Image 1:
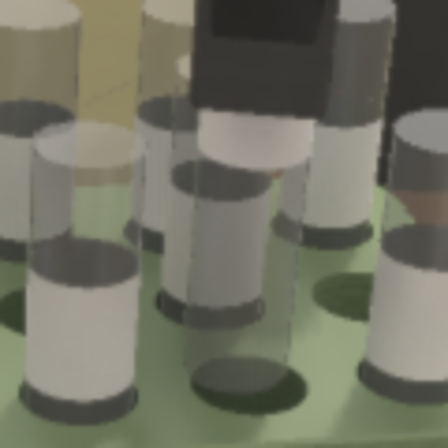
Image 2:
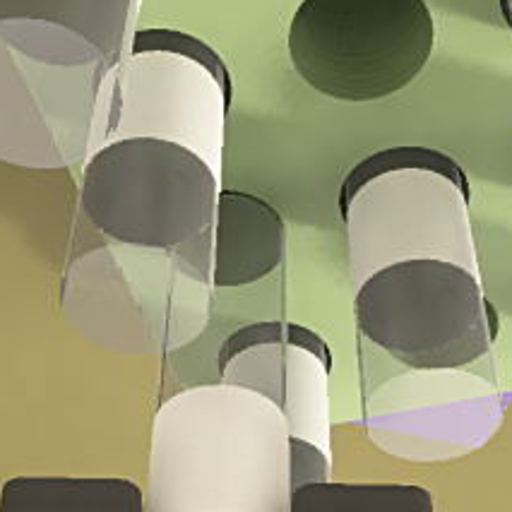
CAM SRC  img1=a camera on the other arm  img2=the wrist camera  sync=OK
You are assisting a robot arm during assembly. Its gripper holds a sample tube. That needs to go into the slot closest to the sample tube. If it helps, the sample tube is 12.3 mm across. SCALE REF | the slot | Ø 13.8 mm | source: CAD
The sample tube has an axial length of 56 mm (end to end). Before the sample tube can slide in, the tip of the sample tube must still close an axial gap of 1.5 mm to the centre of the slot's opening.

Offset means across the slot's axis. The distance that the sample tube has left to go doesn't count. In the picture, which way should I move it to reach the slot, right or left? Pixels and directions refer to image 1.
right

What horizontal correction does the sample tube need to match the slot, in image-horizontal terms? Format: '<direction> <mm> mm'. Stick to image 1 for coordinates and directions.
right 1.9 mm

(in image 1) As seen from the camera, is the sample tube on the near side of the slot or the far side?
far

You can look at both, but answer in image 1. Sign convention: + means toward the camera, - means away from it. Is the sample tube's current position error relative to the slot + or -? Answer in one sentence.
The error is -.
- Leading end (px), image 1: [234, 370]
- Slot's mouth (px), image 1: [249, 385]
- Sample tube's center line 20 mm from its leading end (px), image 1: [248, 212]
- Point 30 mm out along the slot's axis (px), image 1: [272, 144]
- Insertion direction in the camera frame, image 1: [-0.05, 0.83, 0.56]
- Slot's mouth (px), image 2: [224, 239]
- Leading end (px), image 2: [229, 235]
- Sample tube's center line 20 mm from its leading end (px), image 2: [223, 368]
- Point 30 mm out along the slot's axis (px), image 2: [214, 450]
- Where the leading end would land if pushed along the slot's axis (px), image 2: [229, 226]
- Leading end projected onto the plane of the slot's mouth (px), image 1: [233, 380]
